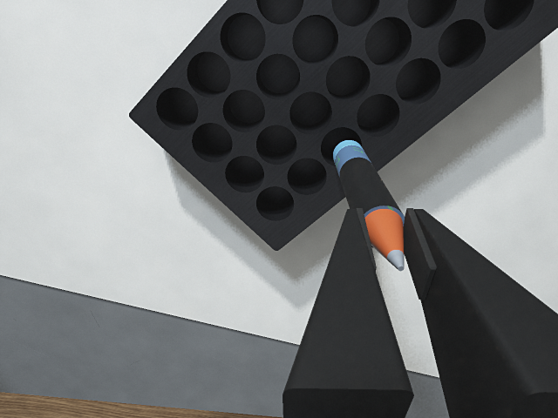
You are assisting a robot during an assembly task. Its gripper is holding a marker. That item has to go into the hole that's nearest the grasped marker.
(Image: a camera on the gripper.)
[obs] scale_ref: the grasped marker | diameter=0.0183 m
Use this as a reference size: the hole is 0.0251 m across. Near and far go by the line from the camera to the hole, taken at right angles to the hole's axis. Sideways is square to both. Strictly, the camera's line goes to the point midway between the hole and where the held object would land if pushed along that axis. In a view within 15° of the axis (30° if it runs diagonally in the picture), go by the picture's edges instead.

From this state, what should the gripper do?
Move the marker 4.4 mm toward the camera. Then guide it straight in.
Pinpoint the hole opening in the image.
x=341, y=147
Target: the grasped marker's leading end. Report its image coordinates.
x=347, y=154
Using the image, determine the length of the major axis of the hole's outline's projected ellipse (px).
42 px
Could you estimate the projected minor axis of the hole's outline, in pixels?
39 px
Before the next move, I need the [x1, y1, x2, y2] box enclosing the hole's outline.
[320, 127, 361, 166]
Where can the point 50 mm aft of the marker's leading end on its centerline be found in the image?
x=361, y=184
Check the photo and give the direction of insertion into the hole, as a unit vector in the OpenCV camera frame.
[0.03, -0.42, 0.90]
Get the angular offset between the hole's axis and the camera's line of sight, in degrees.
17.5 degrees
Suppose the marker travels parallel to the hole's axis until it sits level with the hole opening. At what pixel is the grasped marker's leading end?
x=346, y=152
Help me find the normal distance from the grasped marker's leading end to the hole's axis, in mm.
4.8 mm
